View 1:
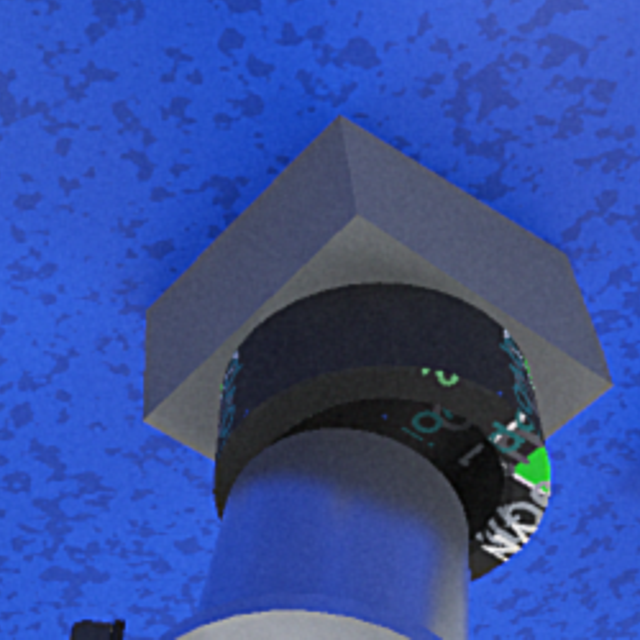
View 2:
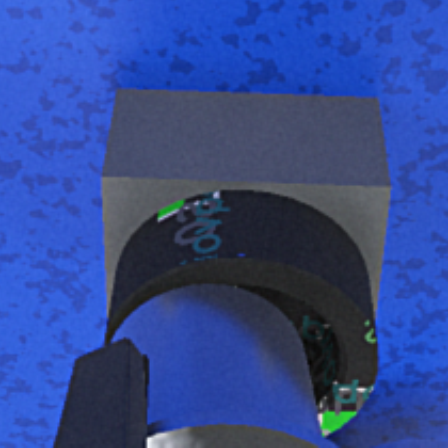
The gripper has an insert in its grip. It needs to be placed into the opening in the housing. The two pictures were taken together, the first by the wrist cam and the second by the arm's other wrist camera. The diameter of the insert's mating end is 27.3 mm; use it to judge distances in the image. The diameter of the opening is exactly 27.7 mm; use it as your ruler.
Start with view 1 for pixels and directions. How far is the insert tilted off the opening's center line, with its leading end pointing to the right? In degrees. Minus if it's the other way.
6.1

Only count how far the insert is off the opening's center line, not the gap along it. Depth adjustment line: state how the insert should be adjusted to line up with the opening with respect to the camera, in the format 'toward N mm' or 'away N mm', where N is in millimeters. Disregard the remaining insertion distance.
toward 2.3 mm

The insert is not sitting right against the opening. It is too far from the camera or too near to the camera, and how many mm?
Too far from the camera, by 2.3 mm.

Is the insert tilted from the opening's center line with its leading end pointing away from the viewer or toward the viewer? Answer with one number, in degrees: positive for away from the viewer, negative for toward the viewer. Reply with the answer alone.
12.1

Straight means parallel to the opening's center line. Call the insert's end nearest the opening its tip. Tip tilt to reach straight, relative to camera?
12.1° toward the camera.

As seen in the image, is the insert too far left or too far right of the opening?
Too far left

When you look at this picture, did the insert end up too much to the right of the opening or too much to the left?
left
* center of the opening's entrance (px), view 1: (382, 494)
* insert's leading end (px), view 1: (345, 534)
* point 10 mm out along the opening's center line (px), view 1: (386, 571)
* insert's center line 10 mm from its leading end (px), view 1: (336, 600)
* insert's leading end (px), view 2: (205, 374)
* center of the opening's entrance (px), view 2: (240, 364)
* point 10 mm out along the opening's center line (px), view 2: (239, 427)
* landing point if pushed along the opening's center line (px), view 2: (206, 354)
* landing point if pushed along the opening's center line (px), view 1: (344, 510)

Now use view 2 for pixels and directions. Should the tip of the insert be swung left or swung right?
It should be swung right.
